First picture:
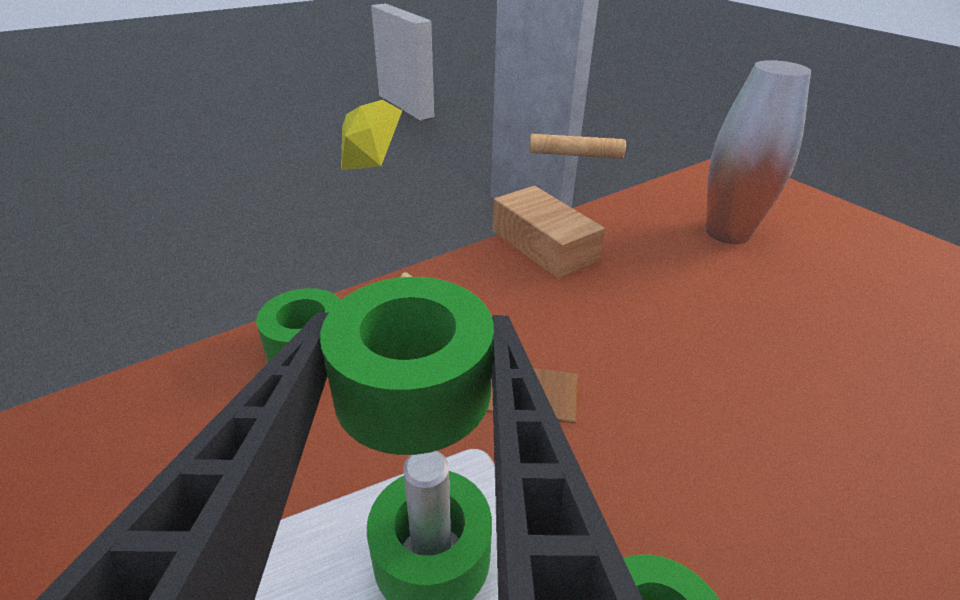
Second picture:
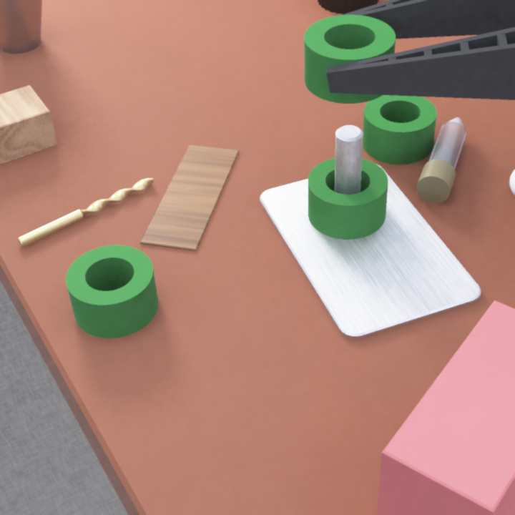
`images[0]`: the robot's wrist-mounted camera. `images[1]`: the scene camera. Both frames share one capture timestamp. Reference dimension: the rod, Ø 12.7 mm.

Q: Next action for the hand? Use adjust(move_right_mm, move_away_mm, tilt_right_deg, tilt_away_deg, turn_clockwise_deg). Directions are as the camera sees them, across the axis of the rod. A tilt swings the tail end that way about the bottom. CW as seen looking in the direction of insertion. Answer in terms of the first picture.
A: adjust(1.9, -1.4, 0, 0, 0)
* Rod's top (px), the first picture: (426, 465)
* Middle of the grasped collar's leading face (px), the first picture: (413, 391)
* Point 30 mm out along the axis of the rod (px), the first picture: (421, 390)
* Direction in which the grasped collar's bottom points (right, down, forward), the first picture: [-0.02, 0.79, 0.61]
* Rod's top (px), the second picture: (349, 131)
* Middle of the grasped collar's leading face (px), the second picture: (348, 80)
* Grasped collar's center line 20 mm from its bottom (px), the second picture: (349, 39)
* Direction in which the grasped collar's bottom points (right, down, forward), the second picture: [0.04, 0.74, 0.67]
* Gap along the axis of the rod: 28.6 mm
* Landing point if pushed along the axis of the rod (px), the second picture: (346, 134)
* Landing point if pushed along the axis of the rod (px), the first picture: (418, 462)

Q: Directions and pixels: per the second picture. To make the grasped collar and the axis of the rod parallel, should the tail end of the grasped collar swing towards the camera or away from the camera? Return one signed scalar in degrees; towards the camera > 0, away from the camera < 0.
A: 0

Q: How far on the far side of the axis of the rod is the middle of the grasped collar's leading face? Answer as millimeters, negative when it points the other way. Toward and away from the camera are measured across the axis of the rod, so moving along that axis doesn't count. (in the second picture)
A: -2.1

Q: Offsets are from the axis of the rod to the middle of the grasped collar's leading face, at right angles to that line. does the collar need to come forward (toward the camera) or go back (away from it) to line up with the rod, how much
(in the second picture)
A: back, 2.1 mm
